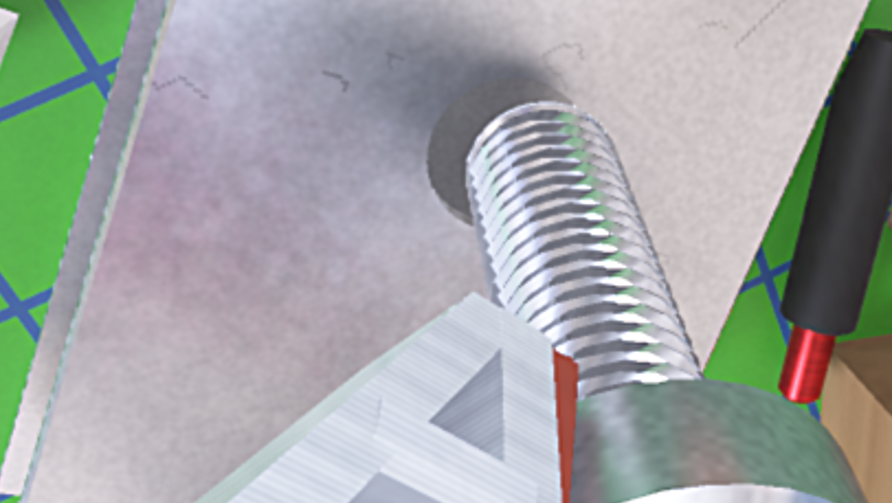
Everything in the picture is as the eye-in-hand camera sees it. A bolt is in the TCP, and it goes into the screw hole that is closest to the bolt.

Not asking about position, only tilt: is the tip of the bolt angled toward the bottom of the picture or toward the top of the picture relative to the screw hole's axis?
Up
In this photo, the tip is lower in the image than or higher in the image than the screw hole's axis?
Higher
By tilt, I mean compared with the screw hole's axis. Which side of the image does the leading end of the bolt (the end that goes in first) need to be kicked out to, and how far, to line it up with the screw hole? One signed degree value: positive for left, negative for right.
6.7°
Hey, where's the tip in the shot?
(541, 166)
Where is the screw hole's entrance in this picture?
(509, 156)
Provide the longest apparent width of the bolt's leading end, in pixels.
148 px
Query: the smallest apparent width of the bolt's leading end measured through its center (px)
127 px
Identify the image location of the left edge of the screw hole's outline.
(427, 167)
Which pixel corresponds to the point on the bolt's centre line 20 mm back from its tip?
(584, 314)
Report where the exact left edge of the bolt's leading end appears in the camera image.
(467, 172)
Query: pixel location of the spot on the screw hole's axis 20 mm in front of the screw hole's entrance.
(576, 261)
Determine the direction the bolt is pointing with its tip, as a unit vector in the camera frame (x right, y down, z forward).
[-0.24, -0.54, 0.81]
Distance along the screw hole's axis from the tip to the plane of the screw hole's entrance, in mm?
5.8 mm
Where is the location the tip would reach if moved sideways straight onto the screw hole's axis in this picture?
(526, 183)
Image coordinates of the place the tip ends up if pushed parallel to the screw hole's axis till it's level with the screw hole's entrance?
(523, 140)
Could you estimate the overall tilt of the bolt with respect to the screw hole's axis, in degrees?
9.5°
